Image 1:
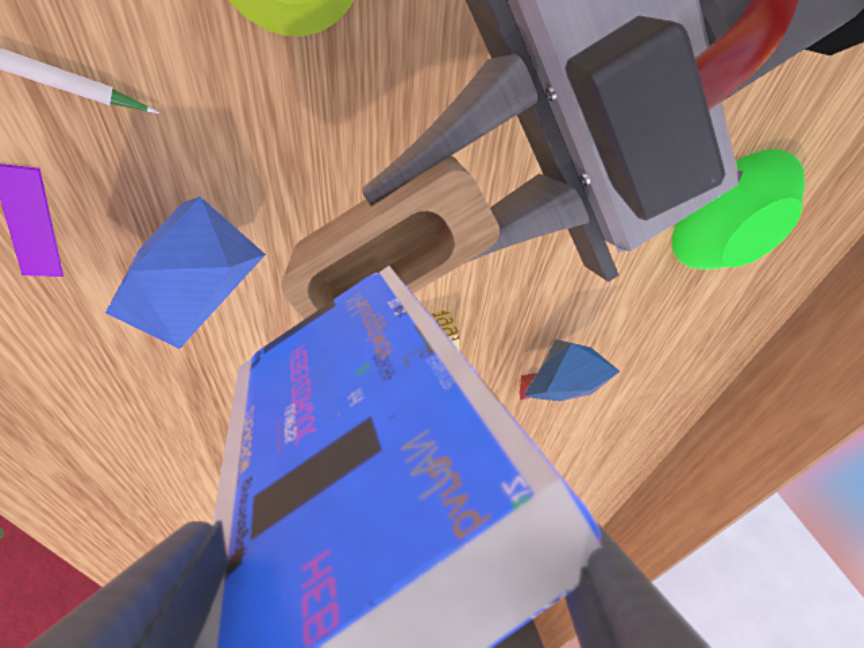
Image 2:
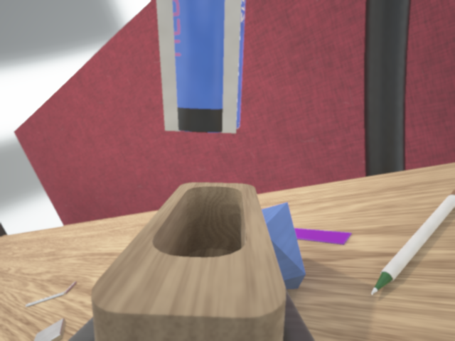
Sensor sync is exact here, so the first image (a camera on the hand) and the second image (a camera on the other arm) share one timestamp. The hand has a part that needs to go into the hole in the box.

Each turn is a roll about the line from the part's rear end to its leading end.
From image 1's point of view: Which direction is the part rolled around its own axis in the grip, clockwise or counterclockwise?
counterclockwise

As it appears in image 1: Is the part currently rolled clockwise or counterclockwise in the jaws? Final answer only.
counterclockwise
